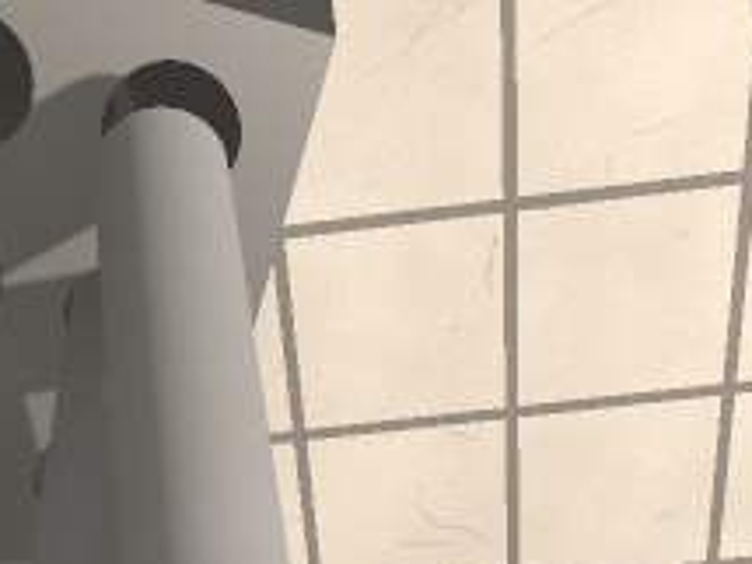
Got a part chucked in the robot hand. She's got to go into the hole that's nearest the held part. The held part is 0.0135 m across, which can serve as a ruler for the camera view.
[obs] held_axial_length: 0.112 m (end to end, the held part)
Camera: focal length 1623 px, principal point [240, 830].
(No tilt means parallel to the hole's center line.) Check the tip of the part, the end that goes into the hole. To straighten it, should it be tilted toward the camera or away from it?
Away from it
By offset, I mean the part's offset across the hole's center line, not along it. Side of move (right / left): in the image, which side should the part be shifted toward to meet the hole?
Right
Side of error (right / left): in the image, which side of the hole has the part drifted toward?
Left
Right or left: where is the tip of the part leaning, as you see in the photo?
left
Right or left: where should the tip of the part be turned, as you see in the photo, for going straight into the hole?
right
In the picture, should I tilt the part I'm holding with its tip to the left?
No
